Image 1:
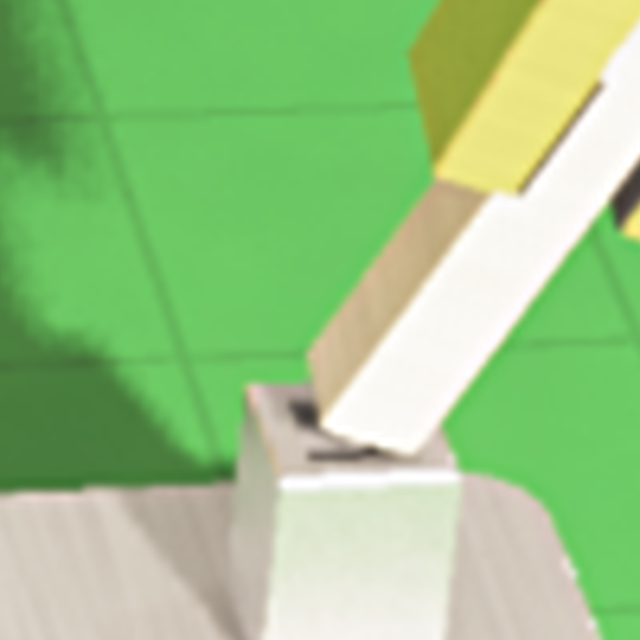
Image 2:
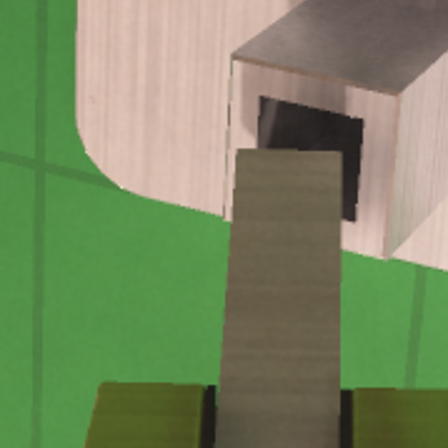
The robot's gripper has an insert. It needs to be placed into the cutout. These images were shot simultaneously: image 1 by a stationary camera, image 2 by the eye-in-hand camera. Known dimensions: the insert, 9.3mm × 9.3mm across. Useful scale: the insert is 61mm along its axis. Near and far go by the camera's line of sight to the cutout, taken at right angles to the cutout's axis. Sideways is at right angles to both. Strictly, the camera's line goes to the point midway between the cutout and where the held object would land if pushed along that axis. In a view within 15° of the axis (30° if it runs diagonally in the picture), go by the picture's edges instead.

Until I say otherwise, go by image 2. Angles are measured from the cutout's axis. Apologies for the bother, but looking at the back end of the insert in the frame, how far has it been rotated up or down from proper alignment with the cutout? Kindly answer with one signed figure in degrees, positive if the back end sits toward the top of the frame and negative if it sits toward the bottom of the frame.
-25.1°

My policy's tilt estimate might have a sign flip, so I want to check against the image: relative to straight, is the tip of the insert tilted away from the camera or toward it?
The tip is tilted away from the camera.

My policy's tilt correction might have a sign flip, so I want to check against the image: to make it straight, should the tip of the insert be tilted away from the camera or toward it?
The tip should be tilted toward the camera.

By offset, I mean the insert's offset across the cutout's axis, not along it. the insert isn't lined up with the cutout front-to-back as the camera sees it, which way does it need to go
forward, toward the camera

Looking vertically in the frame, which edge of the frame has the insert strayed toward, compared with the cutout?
The bottom edge

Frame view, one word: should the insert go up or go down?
up

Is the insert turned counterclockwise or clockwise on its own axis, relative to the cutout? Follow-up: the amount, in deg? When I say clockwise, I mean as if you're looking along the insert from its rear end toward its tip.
counterclockwise, 0.1°
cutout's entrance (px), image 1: (352, 428)
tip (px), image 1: (359, 403)
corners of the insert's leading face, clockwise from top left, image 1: (307, 353), (396, 379), (411, 453), (322, 427)
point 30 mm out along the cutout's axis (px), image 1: (382, 143)
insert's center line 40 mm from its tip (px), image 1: (586, 98)
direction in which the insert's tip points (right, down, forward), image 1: [-0.45, 0.61, 0.65]
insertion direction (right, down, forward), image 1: [-0.05, 0.80, 0.60]
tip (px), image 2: (288, 192)
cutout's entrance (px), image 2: (308, 159)
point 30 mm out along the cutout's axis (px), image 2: (160, 289)
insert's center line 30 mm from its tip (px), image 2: (279, 419)
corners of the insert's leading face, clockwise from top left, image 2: (236, 148), (342, 151), (339, 235), (236, 232)
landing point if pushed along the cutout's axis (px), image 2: (305, 177)
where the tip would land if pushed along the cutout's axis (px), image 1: (355, 439)
